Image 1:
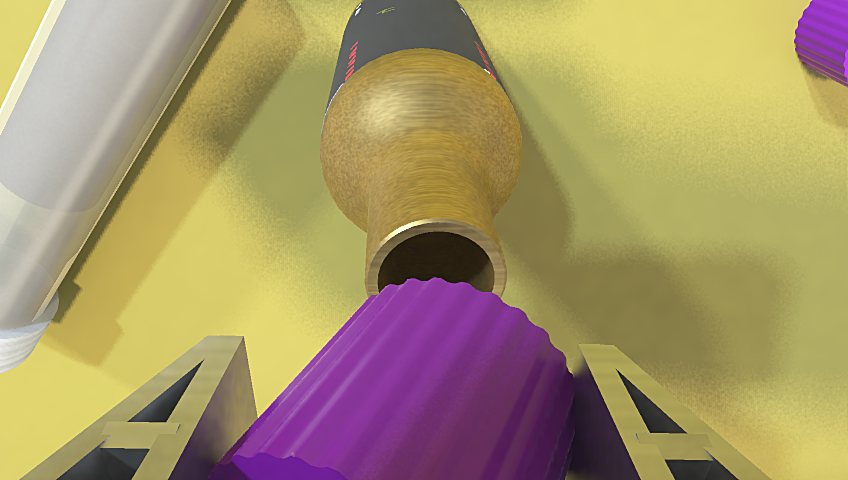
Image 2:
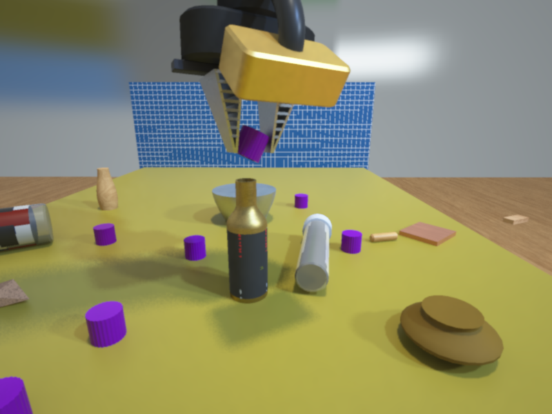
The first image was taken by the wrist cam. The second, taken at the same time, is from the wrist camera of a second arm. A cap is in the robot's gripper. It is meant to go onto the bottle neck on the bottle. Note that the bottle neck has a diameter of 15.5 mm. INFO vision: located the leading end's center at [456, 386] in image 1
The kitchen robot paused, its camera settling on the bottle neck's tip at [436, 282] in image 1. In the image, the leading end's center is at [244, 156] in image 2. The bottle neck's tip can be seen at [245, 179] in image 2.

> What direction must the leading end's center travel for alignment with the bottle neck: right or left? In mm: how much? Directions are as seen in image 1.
left, 0.7 mm

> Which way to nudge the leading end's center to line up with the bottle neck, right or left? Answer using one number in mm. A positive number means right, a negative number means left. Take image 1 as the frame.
-0.7

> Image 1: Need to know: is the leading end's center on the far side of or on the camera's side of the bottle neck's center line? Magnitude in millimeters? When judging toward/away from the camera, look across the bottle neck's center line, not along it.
camera's side, 1.0 mm

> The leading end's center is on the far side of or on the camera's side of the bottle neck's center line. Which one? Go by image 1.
camera's side

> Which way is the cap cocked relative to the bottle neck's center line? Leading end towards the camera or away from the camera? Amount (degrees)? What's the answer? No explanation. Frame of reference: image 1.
away, 5°

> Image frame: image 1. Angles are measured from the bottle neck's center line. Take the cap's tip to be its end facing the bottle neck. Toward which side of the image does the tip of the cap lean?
Right
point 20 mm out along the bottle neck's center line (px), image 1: [452, 422]
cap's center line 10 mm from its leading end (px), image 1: [405, 473]
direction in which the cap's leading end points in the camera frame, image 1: [0.41, -0.45, 0.80]
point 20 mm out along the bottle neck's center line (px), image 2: [245, 152]
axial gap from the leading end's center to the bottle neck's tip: 17.0 mm
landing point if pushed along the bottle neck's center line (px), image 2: [245, 180]
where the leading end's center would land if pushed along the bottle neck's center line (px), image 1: [441, 273]
